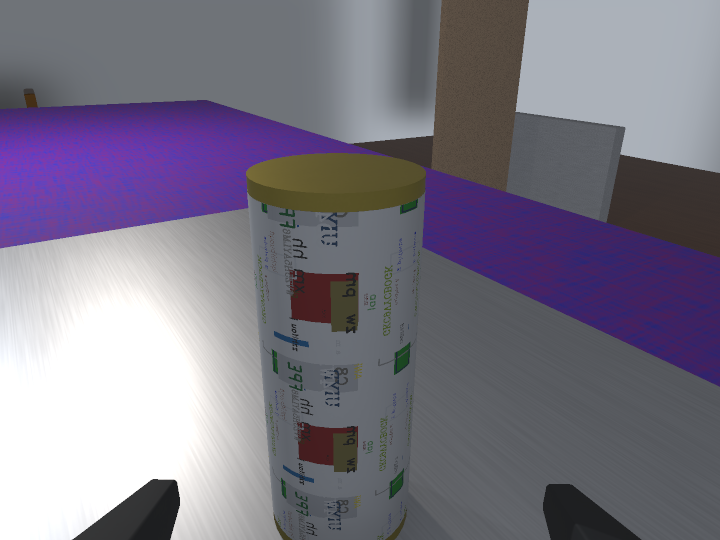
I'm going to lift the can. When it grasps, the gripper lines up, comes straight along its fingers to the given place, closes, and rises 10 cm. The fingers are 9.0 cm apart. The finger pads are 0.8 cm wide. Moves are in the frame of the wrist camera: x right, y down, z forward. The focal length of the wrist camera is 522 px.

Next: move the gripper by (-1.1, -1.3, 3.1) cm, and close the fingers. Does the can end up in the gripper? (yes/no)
no
